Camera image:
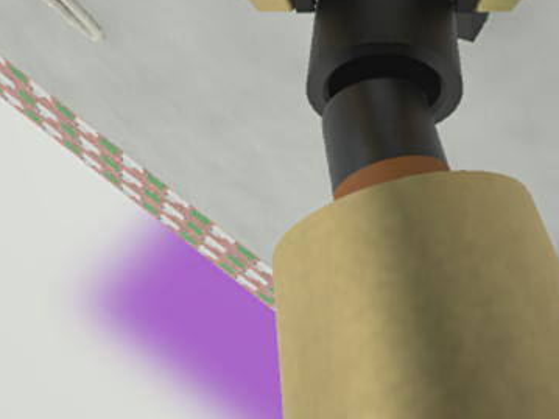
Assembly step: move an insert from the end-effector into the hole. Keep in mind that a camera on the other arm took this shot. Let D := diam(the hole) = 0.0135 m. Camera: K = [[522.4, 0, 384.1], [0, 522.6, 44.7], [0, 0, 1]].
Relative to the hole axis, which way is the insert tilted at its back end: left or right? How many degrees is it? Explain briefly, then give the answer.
Tip at [373, 110]
20 mm back along its center line: [420, 300]
If it were straight, that would be at [370, 306]
The difference has a component of 50.3 px right
At about 11.79 px/mm, that's 50.3 / 11.79 = 4.3 mm
Its back end leans asin(4.3 / 20) = 12° that way, so its tip points left
=> Right, 12 degrees
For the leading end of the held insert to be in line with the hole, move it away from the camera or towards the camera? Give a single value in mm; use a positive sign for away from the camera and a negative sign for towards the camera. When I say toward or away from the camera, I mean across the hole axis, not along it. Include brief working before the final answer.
Tip at [373, 110], hole at [384, 94]
Gap along the axis ≈ 3.8 mm
Pushed straight in, it lands at [374, 82]
Its miss has a component of 11.2 px towards the camera
Scale that way ≈ 5.19 px/mm
Offset = 11.2 / 5.19 = 2.2 mm
=> 2.2
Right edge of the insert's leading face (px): [423, 101]
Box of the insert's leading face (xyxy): [323, 77, 423, 139]
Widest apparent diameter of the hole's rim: 114 px
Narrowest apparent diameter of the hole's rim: 68 px
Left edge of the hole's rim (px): [327, 93]
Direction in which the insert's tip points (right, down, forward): [-0.21, -0.73, 0.65]
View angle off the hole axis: 54 degrees
